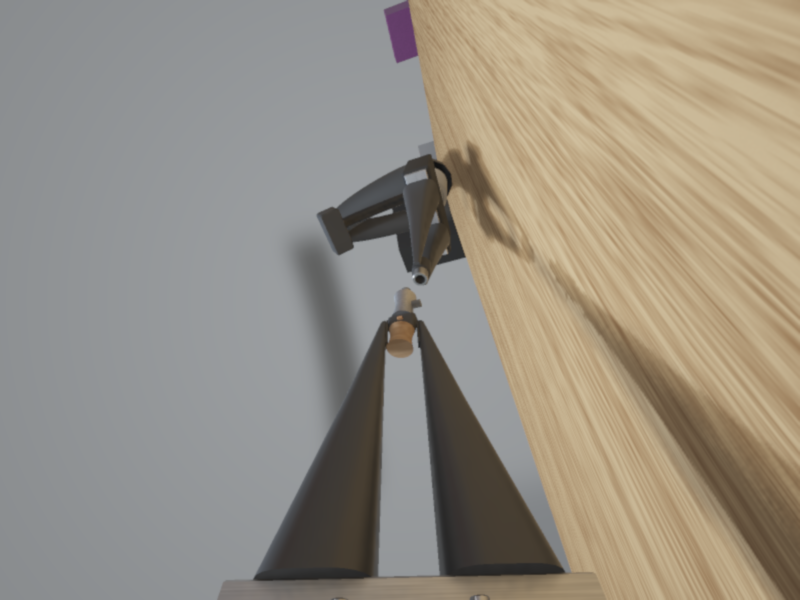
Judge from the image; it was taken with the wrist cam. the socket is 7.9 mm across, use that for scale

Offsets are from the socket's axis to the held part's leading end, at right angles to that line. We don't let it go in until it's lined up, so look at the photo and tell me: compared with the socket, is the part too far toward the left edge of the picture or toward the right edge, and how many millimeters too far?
Toward the left edge, 8.6 mm
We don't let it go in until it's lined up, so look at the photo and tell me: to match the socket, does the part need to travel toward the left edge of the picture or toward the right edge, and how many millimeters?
Toward the right edge, 8.6 mm
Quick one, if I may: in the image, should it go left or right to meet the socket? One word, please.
right
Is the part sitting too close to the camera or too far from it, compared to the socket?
Too close
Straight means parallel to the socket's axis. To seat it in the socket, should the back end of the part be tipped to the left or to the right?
left
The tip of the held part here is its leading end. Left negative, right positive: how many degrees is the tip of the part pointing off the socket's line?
-2.5°
